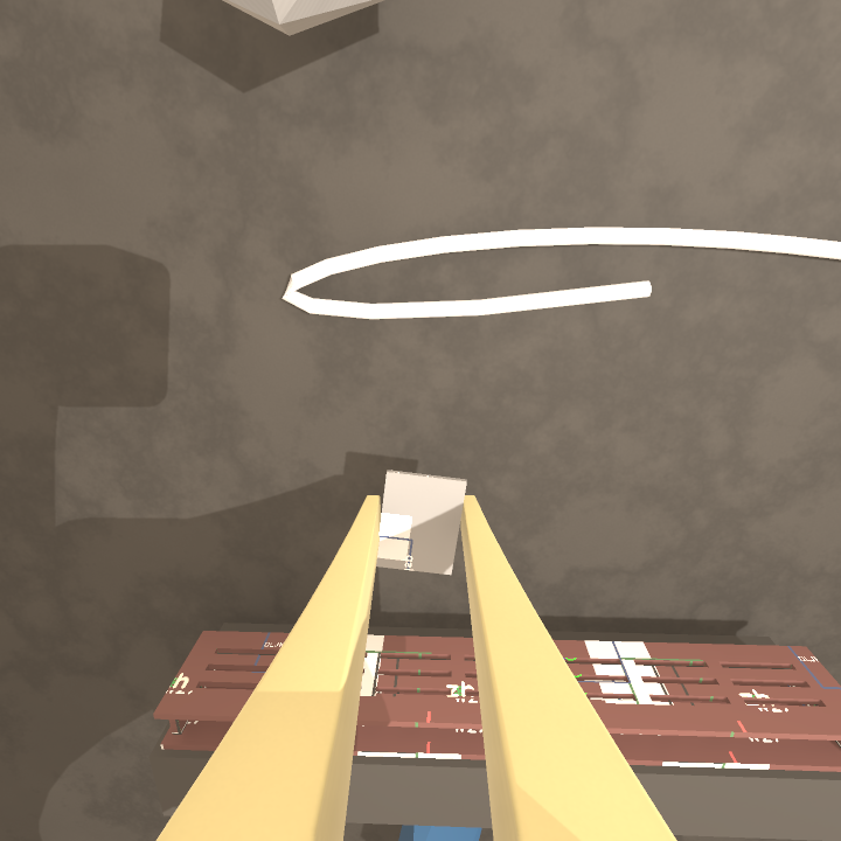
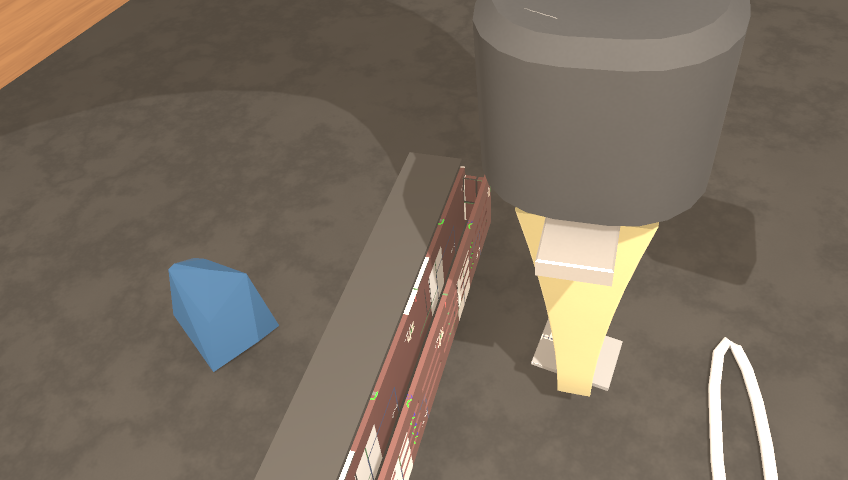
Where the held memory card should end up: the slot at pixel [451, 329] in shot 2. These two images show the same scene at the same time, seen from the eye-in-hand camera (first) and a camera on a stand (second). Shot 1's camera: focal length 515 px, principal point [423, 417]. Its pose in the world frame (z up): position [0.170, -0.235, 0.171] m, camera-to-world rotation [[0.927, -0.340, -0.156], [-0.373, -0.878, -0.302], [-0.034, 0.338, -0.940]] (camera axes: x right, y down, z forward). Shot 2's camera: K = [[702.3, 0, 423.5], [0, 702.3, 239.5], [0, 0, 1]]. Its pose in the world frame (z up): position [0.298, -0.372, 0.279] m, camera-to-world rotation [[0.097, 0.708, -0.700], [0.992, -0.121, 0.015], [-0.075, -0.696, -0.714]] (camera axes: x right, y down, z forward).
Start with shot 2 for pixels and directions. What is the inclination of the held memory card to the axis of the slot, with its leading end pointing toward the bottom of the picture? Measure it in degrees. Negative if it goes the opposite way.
-8
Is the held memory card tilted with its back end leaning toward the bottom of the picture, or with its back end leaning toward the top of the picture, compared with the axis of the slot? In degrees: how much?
Down, 8°
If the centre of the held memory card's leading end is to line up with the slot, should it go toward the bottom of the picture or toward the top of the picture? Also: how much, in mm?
Down, 2.5 mm
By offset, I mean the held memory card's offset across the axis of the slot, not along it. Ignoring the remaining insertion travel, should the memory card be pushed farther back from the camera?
Yes.
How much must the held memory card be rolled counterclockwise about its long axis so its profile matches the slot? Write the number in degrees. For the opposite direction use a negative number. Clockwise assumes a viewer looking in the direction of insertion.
-2
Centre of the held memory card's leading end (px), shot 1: [413, 569]
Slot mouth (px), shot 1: [415, 656]
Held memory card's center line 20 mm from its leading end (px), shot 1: [421, 512]
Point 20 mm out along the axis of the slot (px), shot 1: [415, 609]
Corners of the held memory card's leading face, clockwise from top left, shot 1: [375, 563], [450, 571], [451, 575], [375, 566]
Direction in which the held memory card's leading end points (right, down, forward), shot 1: [-0.13, 0.95, 0.28]
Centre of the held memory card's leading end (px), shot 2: [540, 340]
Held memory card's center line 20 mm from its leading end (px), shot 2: [586, 355]
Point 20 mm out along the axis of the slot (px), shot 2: [496, 337]
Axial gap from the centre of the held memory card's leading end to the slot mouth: 38.7 mm
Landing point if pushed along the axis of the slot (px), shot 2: [451, 323]
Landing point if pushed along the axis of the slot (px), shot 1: [414, 665]
